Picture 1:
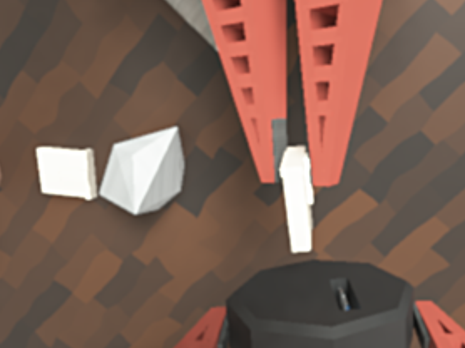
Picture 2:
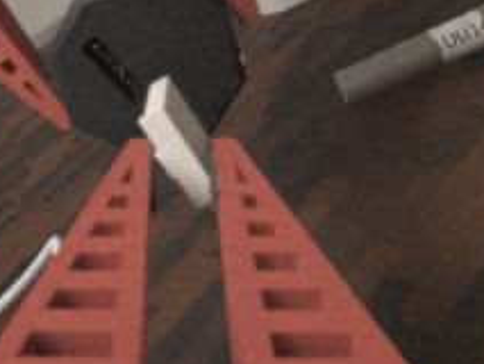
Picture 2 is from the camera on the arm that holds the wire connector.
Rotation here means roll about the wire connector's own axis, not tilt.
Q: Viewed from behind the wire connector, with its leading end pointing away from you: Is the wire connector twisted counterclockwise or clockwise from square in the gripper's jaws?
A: counterclockwise
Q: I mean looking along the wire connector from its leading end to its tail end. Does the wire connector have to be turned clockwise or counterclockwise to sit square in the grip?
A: counterclockwise
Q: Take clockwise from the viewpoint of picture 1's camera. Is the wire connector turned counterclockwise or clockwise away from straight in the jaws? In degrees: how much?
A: counterclockwise, 31.3°
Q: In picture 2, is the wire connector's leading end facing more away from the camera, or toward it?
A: away
